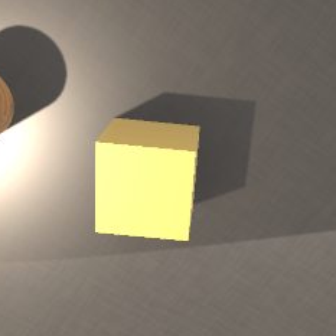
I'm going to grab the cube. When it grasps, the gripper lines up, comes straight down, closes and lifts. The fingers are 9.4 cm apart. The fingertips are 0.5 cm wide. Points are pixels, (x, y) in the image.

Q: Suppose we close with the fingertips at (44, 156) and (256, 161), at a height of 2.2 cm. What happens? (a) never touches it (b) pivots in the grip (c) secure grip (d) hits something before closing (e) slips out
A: c
